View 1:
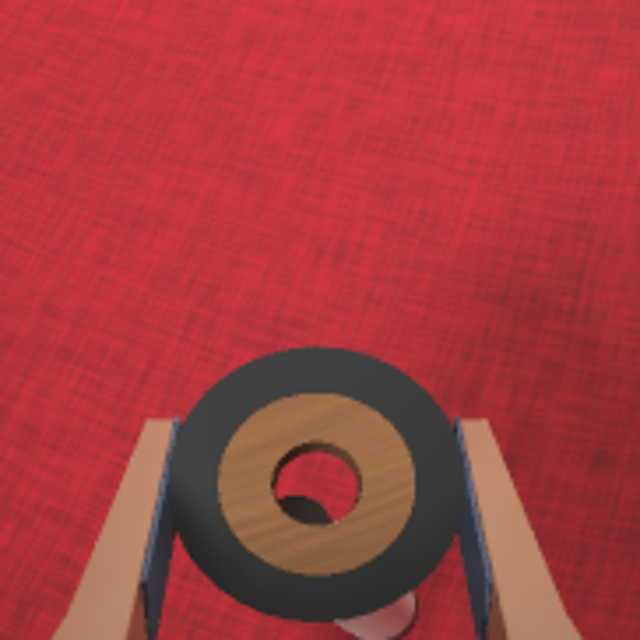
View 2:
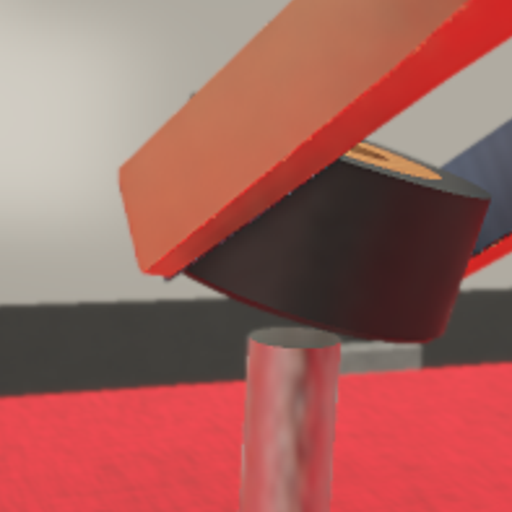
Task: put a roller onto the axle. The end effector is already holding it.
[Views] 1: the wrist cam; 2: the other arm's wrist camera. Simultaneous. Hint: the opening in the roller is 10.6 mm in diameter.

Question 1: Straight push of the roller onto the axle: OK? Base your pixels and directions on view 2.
Not yet. Tilt the roller's rear end 15 deg left, pivoting on its leading end. Move the roller 0.0059 m toward the camera. Then push it straight on.
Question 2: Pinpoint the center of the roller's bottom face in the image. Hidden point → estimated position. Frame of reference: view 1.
x=316, y=489
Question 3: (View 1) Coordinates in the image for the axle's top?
x=294, y=528
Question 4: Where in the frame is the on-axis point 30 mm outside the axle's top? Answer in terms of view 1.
x=241, y=475
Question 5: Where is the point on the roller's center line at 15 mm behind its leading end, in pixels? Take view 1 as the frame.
x=316, y=484
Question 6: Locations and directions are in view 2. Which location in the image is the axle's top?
x=295, y=337
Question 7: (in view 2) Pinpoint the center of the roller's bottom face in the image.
x=294, y=286
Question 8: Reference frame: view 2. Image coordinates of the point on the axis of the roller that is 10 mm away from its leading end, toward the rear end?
x=323, y=202
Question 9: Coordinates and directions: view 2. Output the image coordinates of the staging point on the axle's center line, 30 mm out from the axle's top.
x=312, y=57
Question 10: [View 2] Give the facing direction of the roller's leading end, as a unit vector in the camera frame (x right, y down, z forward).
[-0.33, 0.94, 0.08]
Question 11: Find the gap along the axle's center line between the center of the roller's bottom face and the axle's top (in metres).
0.0045 m
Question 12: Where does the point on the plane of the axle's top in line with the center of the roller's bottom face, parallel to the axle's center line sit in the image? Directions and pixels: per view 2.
x=292, y=325
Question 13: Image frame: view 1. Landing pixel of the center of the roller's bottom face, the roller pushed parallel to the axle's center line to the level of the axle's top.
x=322, y=497
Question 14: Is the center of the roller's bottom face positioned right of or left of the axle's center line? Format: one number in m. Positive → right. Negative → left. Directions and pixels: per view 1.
0.0039
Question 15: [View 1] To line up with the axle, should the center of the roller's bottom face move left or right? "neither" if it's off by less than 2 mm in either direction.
Left
